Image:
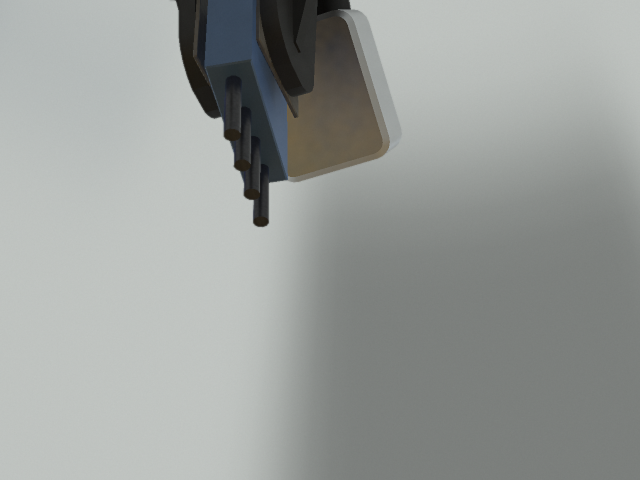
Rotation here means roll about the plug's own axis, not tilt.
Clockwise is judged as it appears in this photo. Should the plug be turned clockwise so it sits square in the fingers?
no
